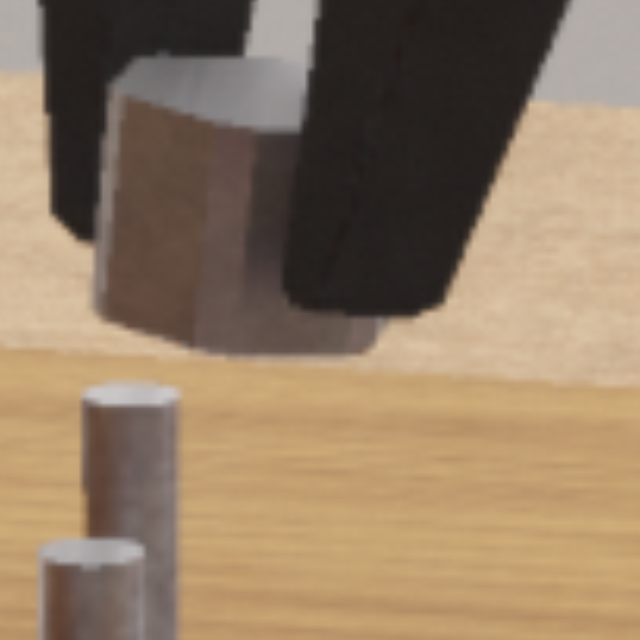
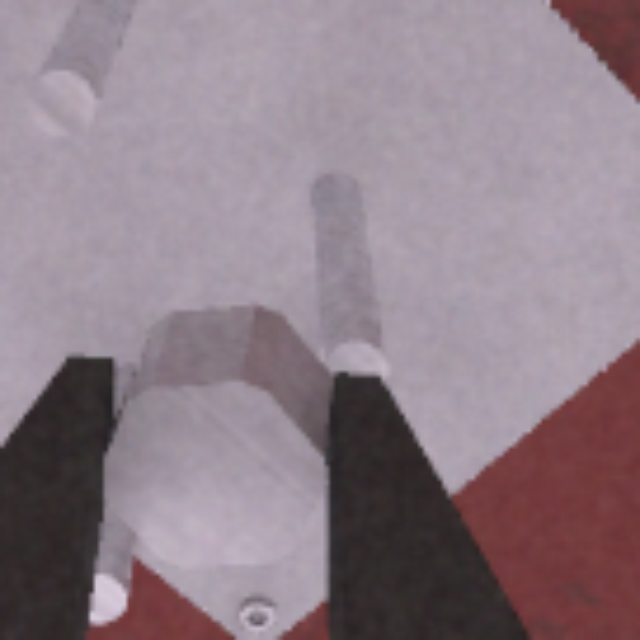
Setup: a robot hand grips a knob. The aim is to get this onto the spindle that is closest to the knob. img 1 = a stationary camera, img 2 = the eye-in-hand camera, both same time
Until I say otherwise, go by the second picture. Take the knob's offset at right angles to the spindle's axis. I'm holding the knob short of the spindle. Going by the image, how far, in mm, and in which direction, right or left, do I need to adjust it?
11.4 mm, right

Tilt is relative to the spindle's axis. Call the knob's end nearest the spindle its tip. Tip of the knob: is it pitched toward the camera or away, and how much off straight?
Toward, 3°

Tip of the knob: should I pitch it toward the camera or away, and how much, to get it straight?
Away, 3°

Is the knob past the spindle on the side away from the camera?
No

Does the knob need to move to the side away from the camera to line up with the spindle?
Yes

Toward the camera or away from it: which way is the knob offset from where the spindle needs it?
Toward

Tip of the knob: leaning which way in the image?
Right

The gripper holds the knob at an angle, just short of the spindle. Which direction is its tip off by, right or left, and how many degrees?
Right, 5 degrees
